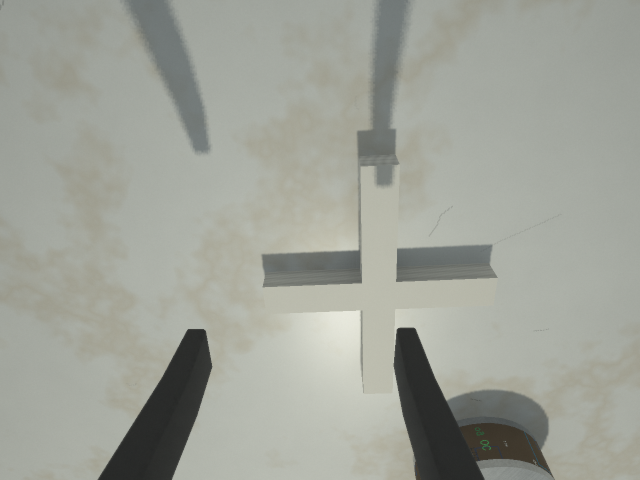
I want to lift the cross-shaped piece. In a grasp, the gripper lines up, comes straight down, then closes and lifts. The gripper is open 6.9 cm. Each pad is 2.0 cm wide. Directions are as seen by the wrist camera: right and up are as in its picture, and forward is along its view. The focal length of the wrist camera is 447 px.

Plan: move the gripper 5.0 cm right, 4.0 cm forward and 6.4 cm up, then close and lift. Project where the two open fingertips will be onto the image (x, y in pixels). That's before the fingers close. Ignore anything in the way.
(339, 190) and (489, 188)

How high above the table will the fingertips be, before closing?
0.7 cm

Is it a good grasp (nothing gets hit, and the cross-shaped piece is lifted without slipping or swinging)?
Yes

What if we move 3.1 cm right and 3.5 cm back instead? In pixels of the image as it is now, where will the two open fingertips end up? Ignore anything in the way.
(285, 378) and (522, 377)

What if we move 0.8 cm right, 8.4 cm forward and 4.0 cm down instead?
(260, 383) and (384, 383)

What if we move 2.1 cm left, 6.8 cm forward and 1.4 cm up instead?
(202, 291) and (333, 290)
